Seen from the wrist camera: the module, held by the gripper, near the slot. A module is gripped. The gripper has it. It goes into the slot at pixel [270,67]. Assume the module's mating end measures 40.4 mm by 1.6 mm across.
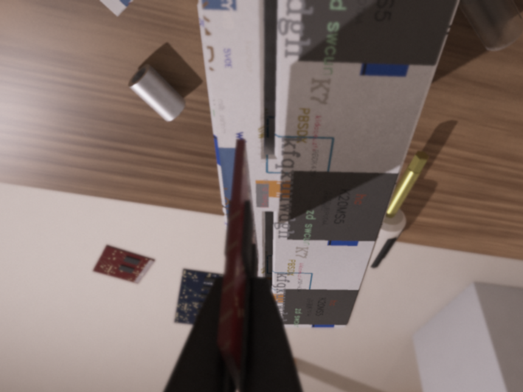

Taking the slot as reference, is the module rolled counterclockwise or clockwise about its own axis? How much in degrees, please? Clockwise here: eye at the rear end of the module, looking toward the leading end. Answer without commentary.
Counterclockwise, 2°
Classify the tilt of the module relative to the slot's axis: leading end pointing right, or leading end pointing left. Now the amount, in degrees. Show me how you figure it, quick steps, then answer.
Leading end at (249, 207)
30 mm back along its center line: (241, 346)
If it were straight, that would be at (241, 342)
The difference has a component of 0.1 px right
At about 5.85 px/mm, that's 0.1 / 5.85 = 0.0 mm
Its rear end leans asin(0.0 / 30) = 0° that way
Answer: 0°
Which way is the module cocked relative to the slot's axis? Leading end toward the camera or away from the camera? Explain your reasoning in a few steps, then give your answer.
If it were straight, the module would be seen about 50° from end-on
It's seen about 54° from end-on
Its rear end leans 54 - 50 = 4° away from the camera, so its leading end points toward the camera
Answer: Toward
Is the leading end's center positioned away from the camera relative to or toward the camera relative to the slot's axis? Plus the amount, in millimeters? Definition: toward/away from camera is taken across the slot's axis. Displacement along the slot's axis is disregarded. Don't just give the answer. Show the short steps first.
Leading end at (249, 207), slot at (270, 67)
Gap along the axis ≈ 7.4 mm
Pushed straight in, it lands at (251, 182)
Its miss has a component of 113.9 px away from the camera
Scale that way ≈ 4.01 px/mm
Offset = 113.9 / 4.01 = 28.4 mm
Answer: Away, 28.4 mm
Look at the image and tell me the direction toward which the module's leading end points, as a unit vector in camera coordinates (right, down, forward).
[0.00, -0.84, 0.54]
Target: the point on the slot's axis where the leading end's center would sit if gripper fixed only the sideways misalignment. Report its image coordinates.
(269, 93)
